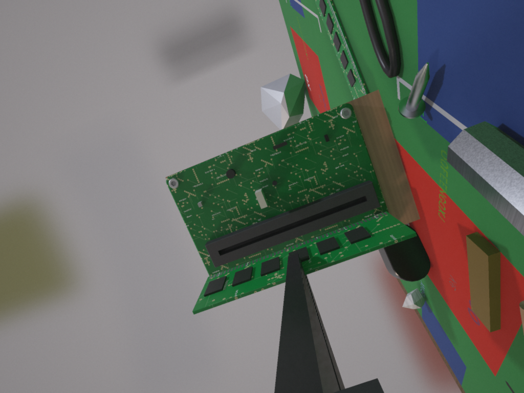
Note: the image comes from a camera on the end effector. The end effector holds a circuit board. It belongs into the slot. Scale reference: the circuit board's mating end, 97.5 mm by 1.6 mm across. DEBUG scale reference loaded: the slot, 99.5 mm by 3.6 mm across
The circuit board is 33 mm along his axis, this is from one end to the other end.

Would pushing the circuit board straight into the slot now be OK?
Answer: No. Shift the circuit board 0.8 mm away from the camera. Then push it straight in.

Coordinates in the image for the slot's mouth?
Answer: (290, 226)

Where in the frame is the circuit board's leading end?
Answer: (294, 246)

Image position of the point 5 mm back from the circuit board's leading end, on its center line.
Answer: (295, 250)

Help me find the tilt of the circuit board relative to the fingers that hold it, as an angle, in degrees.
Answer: 1°

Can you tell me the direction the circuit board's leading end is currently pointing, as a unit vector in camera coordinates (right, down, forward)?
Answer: [0.04, -0.20, 0.98]

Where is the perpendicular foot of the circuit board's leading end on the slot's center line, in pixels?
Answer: (294, 248)

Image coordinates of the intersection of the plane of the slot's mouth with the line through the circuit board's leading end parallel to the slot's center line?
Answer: (291, 225)

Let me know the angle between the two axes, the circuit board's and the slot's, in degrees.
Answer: 0°
